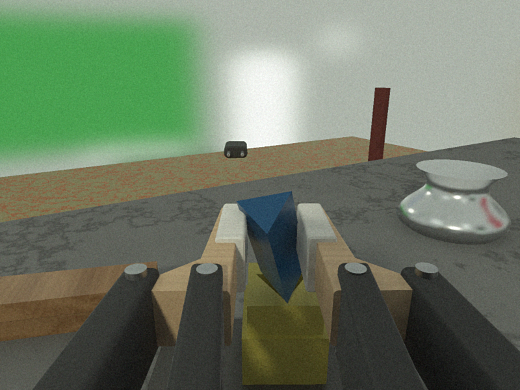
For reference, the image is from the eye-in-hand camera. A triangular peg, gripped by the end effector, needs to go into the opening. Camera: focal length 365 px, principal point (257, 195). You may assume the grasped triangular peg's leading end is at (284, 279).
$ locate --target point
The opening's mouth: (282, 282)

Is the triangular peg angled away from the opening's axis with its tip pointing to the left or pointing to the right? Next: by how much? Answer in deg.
9° right
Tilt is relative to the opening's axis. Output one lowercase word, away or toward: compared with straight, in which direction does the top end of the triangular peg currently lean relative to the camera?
toward
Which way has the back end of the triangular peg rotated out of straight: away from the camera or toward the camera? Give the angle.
Toward the camera, 27°
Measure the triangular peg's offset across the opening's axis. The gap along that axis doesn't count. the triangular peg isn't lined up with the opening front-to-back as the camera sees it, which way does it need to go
back, away from the camera
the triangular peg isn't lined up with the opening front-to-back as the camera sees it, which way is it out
forward, toward the camera
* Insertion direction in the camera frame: [0.00, 0.95, 0.32]
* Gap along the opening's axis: 5 mm
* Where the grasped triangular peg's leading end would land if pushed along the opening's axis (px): (284, 291)
